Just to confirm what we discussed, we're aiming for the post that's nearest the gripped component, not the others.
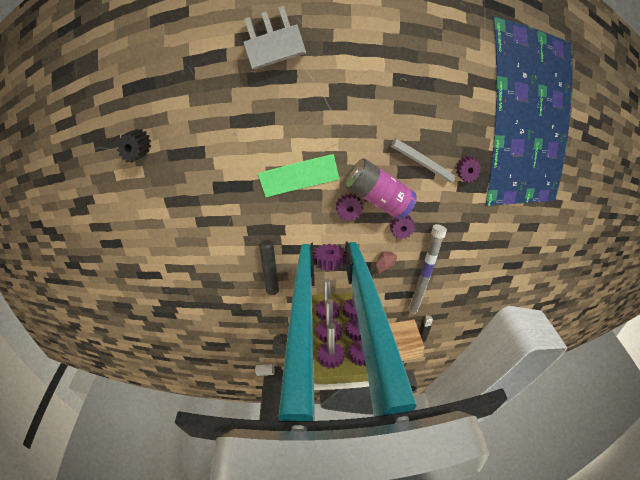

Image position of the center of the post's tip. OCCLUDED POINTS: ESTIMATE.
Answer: (329,301)

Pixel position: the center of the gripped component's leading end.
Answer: (329,261)

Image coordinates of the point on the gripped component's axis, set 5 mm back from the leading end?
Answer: (329,255)

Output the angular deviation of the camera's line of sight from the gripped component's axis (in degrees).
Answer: 54 deg

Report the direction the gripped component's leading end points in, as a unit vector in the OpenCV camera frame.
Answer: [0.02, 0.85, 0.53]

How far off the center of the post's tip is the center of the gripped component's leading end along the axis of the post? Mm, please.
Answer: 37.8 mm

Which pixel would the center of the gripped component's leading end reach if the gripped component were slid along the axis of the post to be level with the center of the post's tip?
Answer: (329,301)

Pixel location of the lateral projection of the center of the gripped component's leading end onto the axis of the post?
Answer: (329,261)

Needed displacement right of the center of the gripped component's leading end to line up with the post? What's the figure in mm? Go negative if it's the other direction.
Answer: -0.5
